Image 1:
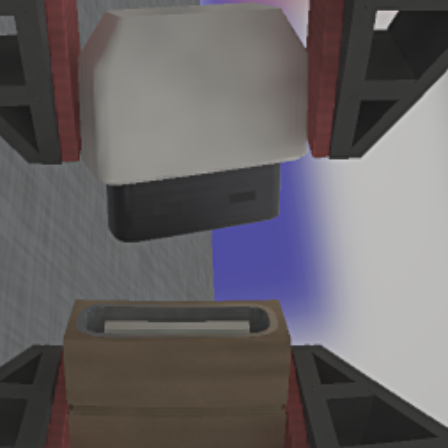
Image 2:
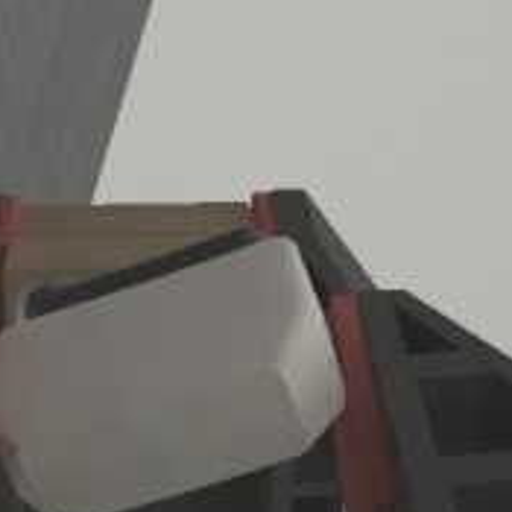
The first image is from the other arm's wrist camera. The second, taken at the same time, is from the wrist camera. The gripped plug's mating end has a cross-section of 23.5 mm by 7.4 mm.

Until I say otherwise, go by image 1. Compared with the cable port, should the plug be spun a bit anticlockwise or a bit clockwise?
clockwise
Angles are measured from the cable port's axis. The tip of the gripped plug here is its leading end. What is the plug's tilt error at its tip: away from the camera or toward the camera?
The tip is off by 4.1° away from the camera.
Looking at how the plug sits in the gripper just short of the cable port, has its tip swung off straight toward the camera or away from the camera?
Its tip has swung 4.1° away from the camera.
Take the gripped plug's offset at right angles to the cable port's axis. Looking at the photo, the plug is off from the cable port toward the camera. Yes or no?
No
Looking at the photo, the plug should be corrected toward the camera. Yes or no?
Yes
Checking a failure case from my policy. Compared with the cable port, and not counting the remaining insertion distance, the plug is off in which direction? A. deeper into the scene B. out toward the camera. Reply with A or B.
A
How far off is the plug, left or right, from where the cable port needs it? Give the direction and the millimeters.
2 mm right
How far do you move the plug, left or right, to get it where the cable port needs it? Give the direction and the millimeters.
2 mm left
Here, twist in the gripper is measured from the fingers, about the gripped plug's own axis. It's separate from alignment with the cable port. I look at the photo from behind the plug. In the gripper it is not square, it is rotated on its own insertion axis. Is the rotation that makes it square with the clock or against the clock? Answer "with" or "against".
with
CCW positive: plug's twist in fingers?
+20.2°
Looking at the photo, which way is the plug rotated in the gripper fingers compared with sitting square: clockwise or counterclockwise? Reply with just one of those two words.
counterclockwise
